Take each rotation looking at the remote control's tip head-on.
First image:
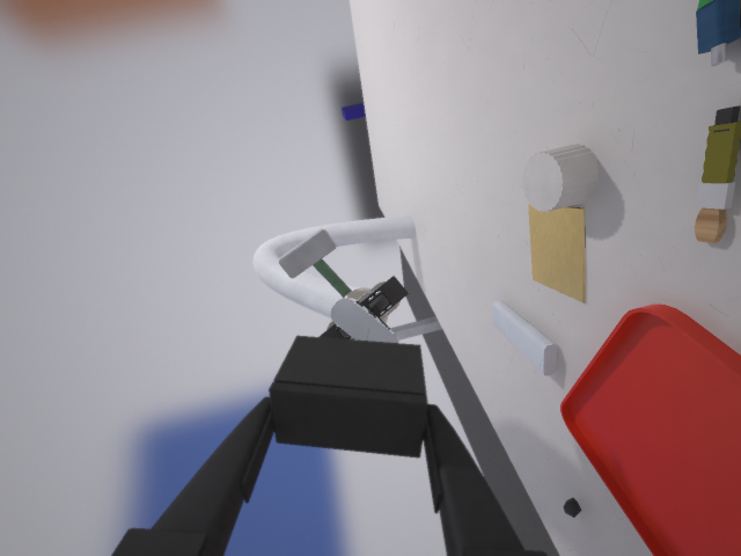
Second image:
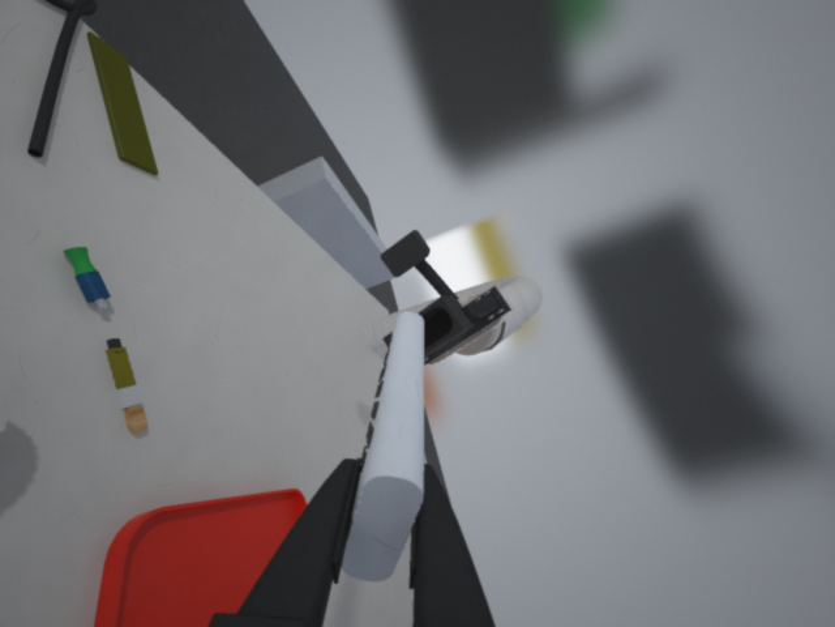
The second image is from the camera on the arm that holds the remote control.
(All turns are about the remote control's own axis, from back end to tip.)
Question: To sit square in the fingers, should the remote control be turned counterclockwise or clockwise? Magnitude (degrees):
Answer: 12 deg clockwise
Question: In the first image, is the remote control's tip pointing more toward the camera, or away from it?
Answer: Toward
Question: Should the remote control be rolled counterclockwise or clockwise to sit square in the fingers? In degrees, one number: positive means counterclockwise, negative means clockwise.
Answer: -12
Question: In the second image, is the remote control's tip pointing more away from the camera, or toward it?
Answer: Away
